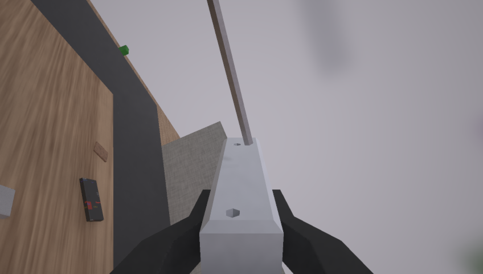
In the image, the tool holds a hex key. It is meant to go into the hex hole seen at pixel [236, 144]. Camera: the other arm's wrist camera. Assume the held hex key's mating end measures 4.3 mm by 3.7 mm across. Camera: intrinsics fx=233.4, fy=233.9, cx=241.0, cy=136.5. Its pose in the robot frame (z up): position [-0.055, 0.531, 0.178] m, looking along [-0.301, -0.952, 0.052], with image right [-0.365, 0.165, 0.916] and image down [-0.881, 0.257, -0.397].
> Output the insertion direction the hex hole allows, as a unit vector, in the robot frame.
[-0.93, 0.00, -0.37]
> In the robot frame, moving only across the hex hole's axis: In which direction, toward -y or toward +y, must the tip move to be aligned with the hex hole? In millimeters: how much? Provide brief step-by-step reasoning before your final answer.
Move to the right ≈ -5.8 mm, along [-0.36, 0.17, 0.92]
Move further from the camera ≈ 32.1 mm, along [-0.06, -0.99, 0.16]
y: -5.8 × 0.17 + 32.1 × -0.99 = -32.8 mm
Answer: -y, 32.8 mm
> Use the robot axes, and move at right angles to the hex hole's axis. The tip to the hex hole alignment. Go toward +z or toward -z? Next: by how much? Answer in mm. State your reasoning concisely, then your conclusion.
Move to the right ≈ -5.8 mm, along [-0.36, 0.17, 0.92]
Move further from the camera ≈ 32.1 mm, along [-0.06, -0.99, 0.16]
z: -5.8 × 0.92 + 32.1 × 0.16 = -0.2 mm
Answer: -z, 0.2 mm
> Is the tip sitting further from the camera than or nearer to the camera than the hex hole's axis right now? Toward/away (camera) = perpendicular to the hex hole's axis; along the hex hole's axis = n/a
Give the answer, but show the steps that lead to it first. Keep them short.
Tip at (248, 143), hex hole at (236, 144)
Gap along the axis ≈ 10.2 mm
Pushed straight in, it lands at (248, 165)
Its miss has a component of 20.9 px nearer to the camera
Scale that way ≈ 0.65 px/mm
Offset = 20.9 / 0.65 = 32.2 mm
Answer: nearer
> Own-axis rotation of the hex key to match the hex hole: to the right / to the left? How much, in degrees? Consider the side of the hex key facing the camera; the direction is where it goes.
Can't tell exactly from this view: somewhere between 23° left and 23° right. A closer look or another angle would help.
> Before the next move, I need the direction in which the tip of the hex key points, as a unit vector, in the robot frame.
[-0.98, -0.15, -0.11]
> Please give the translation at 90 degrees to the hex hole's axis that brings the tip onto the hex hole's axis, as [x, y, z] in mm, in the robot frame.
[0.1, -32.7, -0.3]
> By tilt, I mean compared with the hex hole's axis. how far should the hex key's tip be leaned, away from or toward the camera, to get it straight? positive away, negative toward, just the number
-11°
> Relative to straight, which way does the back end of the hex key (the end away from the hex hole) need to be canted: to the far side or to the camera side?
Far side
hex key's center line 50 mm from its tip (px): (216, 16)
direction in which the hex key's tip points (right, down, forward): [0.23, 0.87, 0.43]
